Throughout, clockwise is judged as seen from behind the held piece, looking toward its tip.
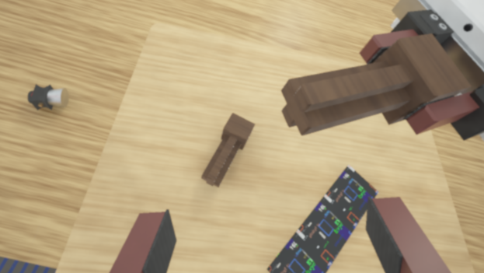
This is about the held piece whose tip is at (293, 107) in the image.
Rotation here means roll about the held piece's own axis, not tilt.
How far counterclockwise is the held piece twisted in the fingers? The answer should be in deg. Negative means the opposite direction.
4
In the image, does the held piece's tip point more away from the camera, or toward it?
toward
